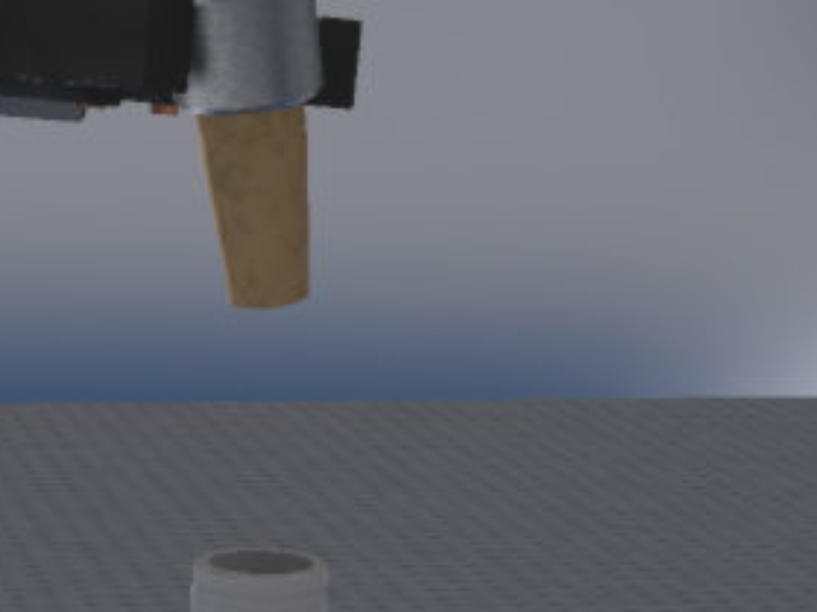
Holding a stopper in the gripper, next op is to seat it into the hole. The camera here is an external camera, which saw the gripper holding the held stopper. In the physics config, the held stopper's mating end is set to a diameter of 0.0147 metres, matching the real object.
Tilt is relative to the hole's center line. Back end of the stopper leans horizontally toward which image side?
Left
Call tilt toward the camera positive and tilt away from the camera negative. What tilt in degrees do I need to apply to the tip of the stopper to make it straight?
+8°
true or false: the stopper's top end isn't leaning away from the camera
true
